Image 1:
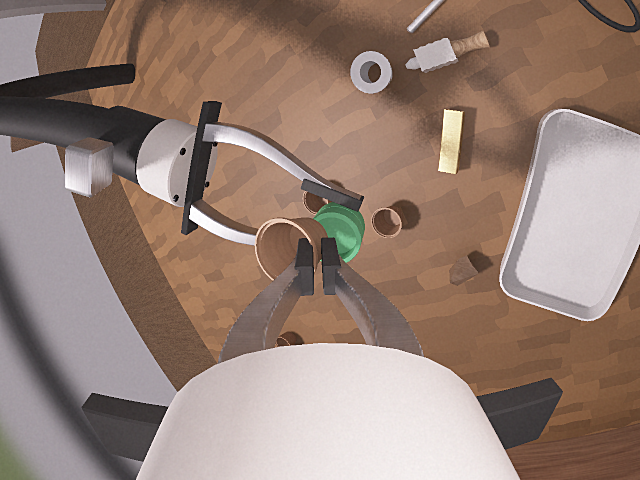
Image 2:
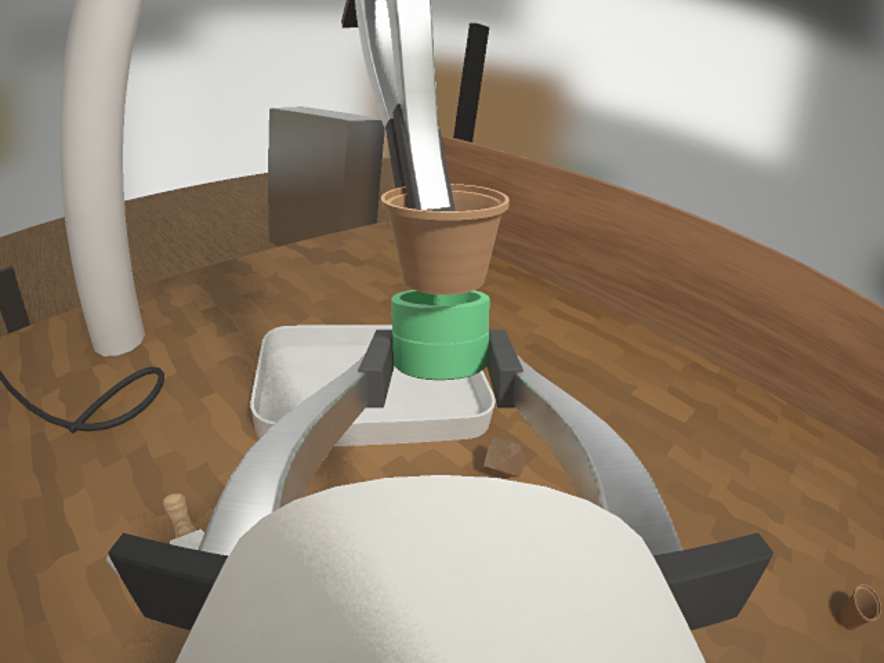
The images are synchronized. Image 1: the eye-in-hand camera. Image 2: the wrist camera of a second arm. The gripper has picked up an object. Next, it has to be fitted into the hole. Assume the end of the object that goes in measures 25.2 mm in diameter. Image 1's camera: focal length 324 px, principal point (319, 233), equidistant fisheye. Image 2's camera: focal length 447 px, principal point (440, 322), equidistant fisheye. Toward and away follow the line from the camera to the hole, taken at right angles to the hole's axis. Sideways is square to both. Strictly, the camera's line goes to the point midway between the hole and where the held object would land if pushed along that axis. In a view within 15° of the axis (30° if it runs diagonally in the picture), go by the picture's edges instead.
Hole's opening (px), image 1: (332, 239)
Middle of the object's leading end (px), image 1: (308, 239)
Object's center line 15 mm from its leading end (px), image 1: (294, 247)
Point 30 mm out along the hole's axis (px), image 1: (321, 263)
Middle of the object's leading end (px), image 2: (443, 277)
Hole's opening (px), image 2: (440, 296)
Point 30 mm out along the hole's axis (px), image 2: (439, 207)
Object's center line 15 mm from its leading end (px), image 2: (444, 230)
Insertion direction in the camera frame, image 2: [0.01, 0.97, 0.25]
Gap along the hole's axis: 8.5 mm
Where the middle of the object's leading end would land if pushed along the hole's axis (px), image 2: (444, 304)
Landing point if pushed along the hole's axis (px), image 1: (312, 233)

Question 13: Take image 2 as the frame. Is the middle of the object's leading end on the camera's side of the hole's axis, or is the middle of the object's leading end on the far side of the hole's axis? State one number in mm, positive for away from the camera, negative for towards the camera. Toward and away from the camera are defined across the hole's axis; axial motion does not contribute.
-12.6

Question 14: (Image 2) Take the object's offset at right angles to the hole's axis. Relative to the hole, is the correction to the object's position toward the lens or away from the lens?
Away from the lens

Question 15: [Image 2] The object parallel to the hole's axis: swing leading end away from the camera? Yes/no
No

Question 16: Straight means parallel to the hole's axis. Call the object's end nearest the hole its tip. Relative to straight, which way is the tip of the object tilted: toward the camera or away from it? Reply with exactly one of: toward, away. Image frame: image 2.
away

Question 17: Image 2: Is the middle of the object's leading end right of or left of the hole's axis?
Right

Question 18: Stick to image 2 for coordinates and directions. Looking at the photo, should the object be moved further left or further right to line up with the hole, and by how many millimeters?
Further left, 1.2 mm
